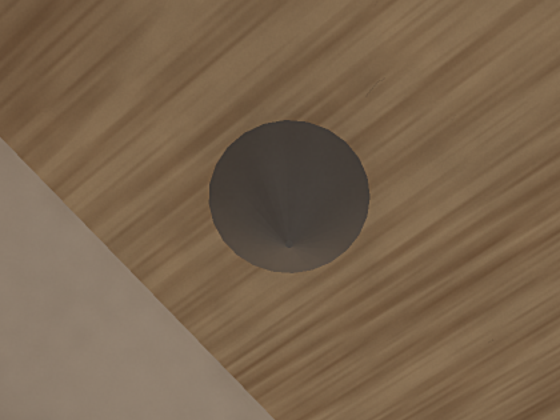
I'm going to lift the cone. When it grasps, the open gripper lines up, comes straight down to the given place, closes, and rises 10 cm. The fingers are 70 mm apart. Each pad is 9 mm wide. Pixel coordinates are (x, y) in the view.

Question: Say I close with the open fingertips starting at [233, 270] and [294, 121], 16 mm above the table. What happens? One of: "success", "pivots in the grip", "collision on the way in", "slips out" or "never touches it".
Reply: slips out
